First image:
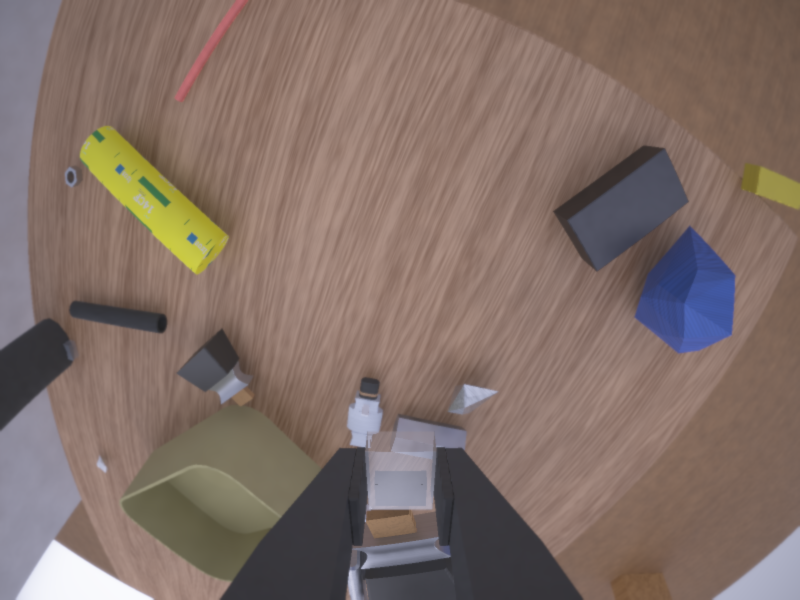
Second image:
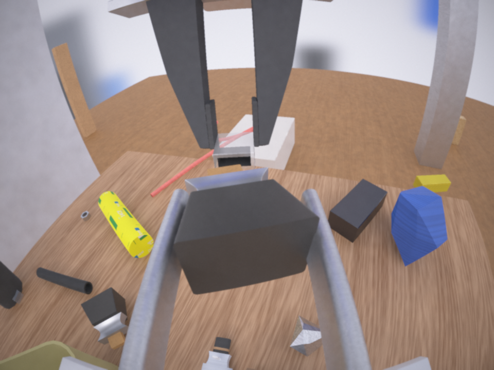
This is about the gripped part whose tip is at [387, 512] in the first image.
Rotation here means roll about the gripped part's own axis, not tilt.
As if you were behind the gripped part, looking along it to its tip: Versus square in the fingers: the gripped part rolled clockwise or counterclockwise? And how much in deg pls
Counterclockwise, 2°
